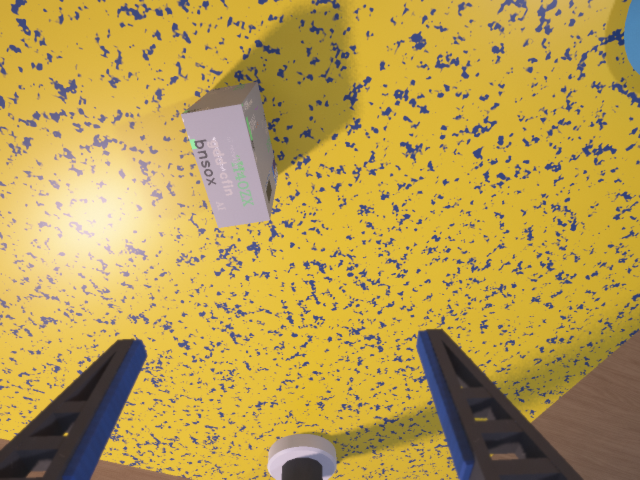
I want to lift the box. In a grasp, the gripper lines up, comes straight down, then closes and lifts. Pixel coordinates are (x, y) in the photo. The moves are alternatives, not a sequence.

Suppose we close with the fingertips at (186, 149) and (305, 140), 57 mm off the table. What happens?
It's held firmly, and lifts cleanly.

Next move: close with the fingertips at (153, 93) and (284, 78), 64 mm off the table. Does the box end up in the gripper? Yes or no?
No

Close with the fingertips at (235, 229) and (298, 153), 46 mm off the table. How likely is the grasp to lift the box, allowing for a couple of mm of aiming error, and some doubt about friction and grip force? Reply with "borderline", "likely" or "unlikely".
unlikely

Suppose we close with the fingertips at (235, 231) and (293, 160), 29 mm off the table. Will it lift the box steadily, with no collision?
No

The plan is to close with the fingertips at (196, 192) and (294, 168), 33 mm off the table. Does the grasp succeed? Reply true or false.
true

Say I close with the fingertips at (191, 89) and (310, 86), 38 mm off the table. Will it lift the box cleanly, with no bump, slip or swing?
No.

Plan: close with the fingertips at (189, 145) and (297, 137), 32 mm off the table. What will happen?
It's held firmly, and lifts cleanly.

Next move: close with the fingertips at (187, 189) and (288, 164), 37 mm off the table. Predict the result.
It's held firmly, and lifts cleanly.

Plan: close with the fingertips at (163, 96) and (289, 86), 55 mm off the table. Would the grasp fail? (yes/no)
yes

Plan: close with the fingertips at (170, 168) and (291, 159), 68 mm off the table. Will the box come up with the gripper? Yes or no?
Yes

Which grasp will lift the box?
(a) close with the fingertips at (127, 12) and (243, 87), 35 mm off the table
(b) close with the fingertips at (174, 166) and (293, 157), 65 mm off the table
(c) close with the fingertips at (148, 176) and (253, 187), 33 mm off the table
(b)
